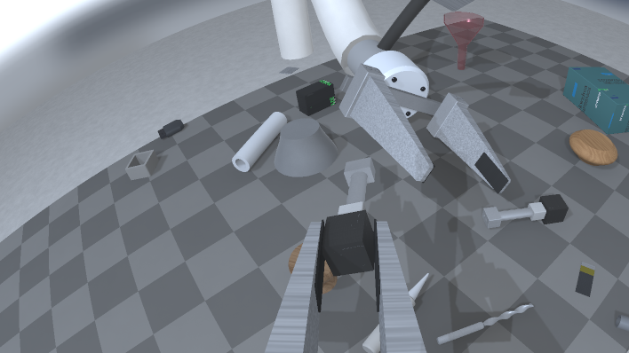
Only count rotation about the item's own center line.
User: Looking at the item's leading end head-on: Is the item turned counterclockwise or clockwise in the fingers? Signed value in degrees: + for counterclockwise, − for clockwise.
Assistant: -16
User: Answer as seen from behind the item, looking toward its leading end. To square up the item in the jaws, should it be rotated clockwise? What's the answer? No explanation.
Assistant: Yes
